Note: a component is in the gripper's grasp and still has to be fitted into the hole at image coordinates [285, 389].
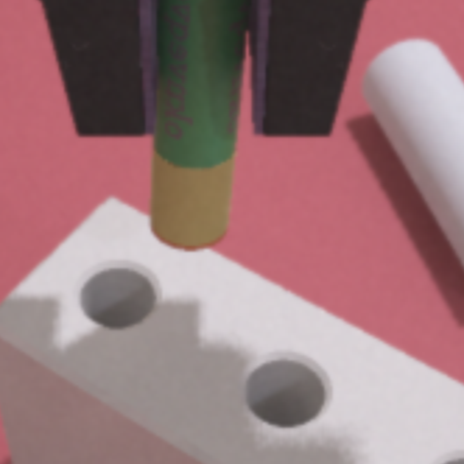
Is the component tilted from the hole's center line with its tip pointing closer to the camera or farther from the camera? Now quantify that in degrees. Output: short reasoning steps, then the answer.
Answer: If it were straight, the component would be seen about 42° from end-on
It's seen about 46° from end-on
Its tail end leans 46 - 42 = 4° farther from the camera, so its tip points closer to the camera
Answer: 4° closer
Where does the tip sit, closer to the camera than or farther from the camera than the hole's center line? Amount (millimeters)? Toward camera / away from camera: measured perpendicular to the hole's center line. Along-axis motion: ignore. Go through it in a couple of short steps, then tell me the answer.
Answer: Tip at (188, 225), hole at (285, 389)
Gap along the axis ≈ 17.0 mm
Pushed straight in, it lands at (187, 303)
Its miss has a component of 77.7 px farther from the camera
Scale that way ≈ 5.76 px/mm
Offset = 77.7 / 5.76 = 13.5 mm
Answer: 13.5 mm farther
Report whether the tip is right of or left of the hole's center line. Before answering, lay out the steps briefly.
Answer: Tip at (188, 225), hole at (285, 389)
Gap along the axis ≈ 17.0 mm
Pushed straight in, it lands at (187, 303)
Its miss has a component of 105.1 px left
Scale that way ≈ 7.11 px/mm
Offset = 105.1 / 7.11 = 14.8 mm
Answer: Left
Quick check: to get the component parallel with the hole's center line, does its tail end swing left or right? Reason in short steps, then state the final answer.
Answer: Tip at (188, 225)
30 mm back along its center line: (201, 37)
If it were straight, that would be at (192, 48)
The difference has a component of 7.3 px right
At about 8.75 px/mm, that's 7.3 / 8.75 = 0.8 mm
Its tail end leans asin(0.8 / 30) = 2° that way, so its tip points left
Answer: Left
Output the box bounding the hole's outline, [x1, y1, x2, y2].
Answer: [244, 356, 325, 424]
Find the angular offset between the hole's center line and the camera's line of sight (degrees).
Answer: 34
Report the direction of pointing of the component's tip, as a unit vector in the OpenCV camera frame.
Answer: [-0.06, 0.71, 0.70]
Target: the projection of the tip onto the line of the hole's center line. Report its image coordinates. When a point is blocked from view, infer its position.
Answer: (296, 314)
